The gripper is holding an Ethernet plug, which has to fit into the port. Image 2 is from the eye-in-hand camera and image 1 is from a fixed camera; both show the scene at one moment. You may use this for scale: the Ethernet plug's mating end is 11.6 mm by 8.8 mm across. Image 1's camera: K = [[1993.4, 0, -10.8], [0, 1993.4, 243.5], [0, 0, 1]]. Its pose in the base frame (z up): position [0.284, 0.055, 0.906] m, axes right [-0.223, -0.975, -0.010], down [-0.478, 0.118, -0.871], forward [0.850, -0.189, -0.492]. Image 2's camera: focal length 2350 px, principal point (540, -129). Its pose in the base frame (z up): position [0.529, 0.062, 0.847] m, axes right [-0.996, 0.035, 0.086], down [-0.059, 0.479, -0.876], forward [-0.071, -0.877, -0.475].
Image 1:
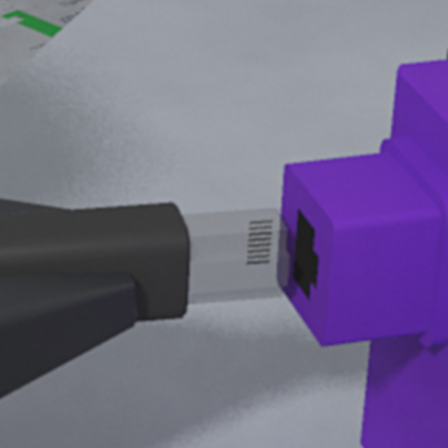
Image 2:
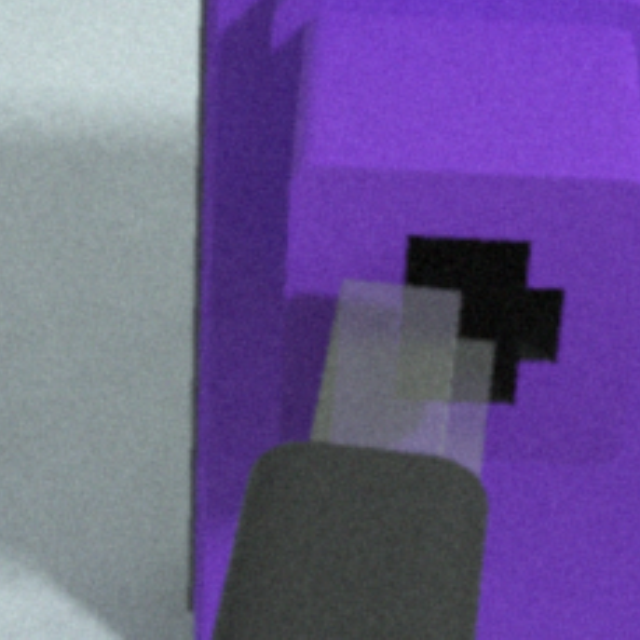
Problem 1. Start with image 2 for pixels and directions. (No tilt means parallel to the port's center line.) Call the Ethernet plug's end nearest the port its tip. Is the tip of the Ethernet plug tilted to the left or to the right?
The tip is tilted to the right.

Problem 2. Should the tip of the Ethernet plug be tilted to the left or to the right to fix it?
The tip should be tilted to the left.

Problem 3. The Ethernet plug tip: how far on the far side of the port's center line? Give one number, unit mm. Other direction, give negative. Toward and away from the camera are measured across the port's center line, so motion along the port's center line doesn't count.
1.2

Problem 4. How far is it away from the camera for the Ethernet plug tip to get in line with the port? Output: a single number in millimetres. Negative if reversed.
-1.2

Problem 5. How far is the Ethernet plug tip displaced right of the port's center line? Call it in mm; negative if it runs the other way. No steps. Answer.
-3.8

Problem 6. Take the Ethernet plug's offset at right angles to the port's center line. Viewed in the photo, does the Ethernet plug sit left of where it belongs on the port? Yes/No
Yes

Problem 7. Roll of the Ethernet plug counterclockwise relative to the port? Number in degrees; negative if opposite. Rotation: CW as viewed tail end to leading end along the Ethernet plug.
-1

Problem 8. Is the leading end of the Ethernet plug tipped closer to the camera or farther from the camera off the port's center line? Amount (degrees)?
0 degrees
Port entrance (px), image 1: (303, 254)
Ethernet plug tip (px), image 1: (279, 252)
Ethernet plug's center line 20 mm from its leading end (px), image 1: (147, 262)
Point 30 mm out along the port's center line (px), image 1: (106, 279)
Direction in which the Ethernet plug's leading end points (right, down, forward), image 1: [0.99, -0.07, 0.11]
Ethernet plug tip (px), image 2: (394, 363)
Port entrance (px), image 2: (462, 321)
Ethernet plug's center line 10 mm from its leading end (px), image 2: (374, 486)
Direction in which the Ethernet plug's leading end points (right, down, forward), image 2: [0.05, -0.47, 0.88]
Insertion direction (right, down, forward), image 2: [-0.03, -0.48, 0.88]
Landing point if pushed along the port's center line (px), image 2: (395, 337)
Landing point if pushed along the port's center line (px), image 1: (294, 250)

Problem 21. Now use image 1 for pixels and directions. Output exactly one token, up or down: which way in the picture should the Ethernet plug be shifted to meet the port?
down

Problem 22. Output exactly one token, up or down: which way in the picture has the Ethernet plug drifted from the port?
up
